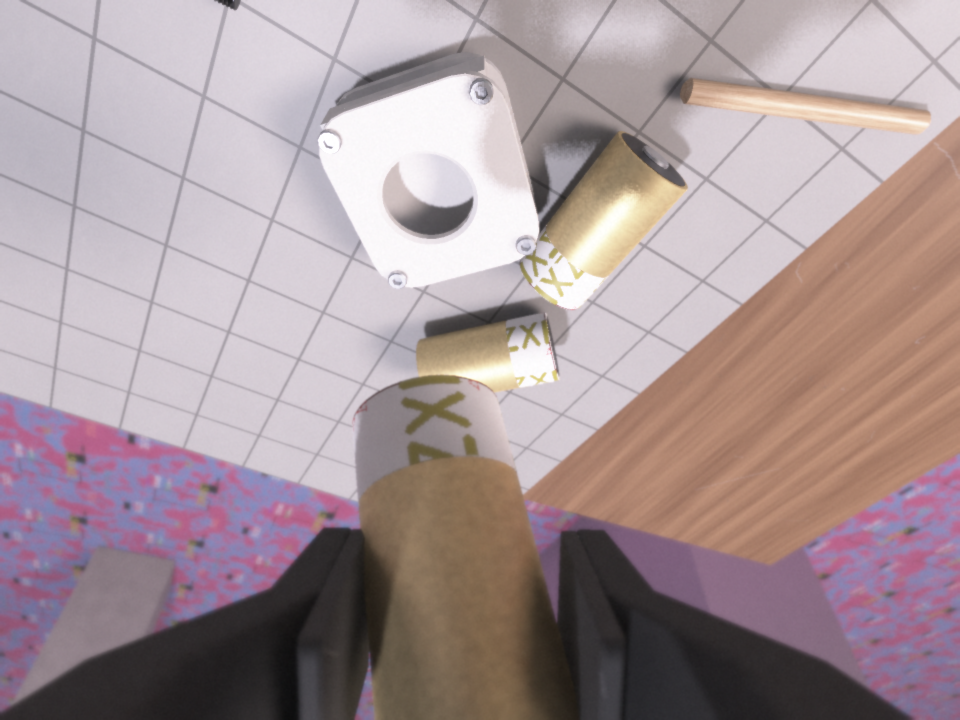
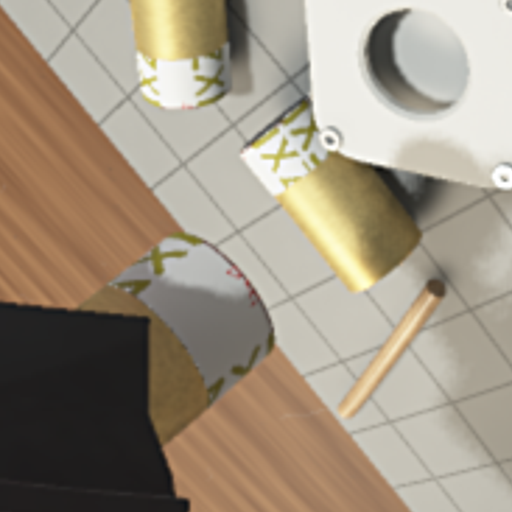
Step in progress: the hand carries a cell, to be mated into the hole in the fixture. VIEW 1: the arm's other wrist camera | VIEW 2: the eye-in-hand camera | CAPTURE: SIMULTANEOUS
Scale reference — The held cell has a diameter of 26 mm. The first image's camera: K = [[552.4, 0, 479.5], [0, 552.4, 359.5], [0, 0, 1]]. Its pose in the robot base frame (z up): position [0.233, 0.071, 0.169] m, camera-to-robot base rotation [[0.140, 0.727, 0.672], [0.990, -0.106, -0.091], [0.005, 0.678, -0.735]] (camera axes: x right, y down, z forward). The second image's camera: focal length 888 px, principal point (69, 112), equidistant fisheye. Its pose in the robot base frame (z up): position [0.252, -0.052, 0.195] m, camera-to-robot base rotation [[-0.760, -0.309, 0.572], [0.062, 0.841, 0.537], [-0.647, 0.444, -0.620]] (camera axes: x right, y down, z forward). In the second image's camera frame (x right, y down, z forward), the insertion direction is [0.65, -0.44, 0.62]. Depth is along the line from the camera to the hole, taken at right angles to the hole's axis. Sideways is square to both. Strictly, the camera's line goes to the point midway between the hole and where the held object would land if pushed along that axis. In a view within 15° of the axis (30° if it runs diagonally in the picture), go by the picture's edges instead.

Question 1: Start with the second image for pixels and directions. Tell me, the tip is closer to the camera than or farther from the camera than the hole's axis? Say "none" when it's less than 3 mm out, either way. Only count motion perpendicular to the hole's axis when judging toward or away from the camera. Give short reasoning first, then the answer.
The second image: tip at (219, 295), hole at (413, 65)
The first image: tip at (426, 416), hole at (427, 200)
Let g be the gap along the axis, d the offset away from the second image's camera, and s the offset to the right in the second image
s ≈ 2.0 mm
In the second image it looks 48.9 mm out along the axis: 0.54 g + 0.84 d - 0.01 s = 48.9
In the first image it looks 5.0 mm across the axis (right is positive): 0.99 d + 0.15 s = 5.0
Solving: g = 83.2 mm, d = 4.7 mm
Final answer: farther
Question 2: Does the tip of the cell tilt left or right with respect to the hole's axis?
right
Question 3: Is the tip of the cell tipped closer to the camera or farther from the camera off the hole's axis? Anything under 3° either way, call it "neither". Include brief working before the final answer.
Tip at (219, 295)
10 mm back along its center line: (175, 331)
If it were straight, that would be at (184, 330)
The difference has a component of 8.7 px farther from the camera
At about 3.55 px/mm, that's 8.7 / 3.55 = 2.5 mm
Its tail end leans asin(2.5 / 10) = 14° that way, so its tip points closer to the camera
Final answer: closer
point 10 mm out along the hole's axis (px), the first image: (425, 217)
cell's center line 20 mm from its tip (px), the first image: (445, 524)
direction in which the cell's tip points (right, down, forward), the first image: [-0.20, -0.78, 0.59]
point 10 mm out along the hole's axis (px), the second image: (397, 83)
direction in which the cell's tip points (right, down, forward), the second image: [0.77, -0.51, 0.39]
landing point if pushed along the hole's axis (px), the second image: (408, 84)
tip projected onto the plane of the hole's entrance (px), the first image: (445, 199)
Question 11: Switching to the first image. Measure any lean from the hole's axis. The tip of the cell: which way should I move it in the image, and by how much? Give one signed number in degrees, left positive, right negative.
-13°
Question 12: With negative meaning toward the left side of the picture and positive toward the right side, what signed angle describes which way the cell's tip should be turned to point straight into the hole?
+13°
